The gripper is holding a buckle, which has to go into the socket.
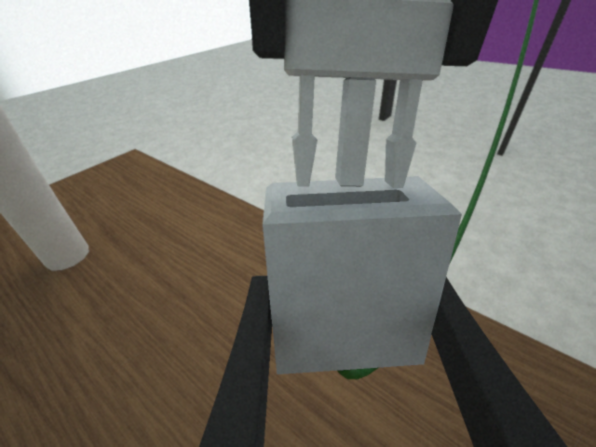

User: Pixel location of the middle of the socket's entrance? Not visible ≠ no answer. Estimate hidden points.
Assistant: [346, 198]

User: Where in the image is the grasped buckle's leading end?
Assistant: [348, 183]

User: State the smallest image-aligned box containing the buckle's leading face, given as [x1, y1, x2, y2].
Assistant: [296, 179, 404, 188]

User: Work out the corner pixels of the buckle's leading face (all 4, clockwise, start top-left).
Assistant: [296, 179], [394, 180], [404, 188], [297, 186]

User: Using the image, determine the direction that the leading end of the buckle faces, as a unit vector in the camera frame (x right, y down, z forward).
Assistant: [-0.03, 0.91, 0.40]

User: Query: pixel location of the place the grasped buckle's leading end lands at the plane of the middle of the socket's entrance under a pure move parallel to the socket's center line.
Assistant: [348, 194]

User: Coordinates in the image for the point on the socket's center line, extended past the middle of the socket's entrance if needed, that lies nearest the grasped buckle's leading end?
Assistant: [346, 187]

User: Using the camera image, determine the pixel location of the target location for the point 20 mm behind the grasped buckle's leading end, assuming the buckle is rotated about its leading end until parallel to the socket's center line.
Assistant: [353, 97]

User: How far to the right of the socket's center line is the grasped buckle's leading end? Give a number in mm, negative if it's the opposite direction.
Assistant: 0.4

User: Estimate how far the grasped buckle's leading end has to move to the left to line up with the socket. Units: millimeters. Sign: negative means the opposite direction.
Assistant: 0.4

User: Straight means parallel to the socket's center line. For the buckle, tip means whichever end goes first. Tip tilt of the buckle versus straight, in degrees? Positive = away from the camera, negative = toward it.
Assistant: -5°

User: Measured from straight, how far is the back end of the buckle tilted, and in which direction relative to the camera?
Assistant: 5°, away from the camera

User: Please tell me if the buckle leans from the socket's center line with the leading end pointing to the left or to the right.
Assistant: left

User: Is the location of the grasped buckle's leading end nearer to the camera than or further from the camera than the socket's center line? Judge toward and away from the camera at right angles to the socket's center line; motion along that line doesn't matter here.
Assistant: further

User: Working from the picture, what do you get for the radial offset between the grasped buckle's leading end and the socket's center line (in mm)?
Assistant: 2.5

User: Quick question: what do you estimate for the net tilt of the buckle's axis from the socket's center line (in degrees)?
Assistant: 6
